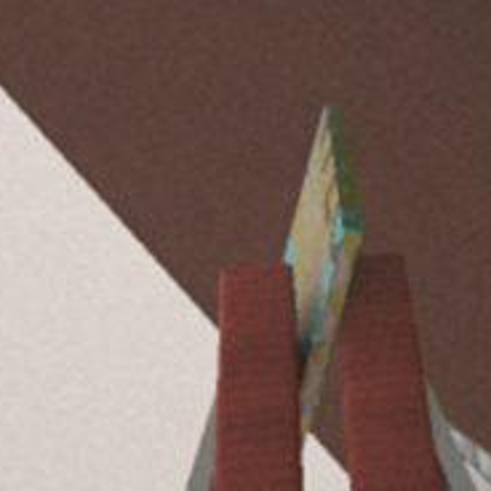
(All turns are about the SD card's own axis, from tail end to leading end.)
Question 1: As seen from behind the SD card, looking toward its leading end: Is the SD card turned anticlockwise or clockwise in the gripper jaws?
Clockwise
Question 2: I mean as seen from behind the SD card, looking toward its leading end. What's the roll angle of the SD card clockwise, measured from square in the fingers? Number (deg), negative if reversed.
+17.9
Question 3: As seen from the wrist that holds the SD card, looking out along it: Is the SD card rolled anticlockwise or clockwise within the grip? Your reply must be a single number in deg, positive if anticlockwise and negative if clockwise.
-17.9
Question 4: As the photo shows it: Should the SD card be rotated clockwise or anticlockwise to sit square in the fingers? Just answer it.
Anticlockwise
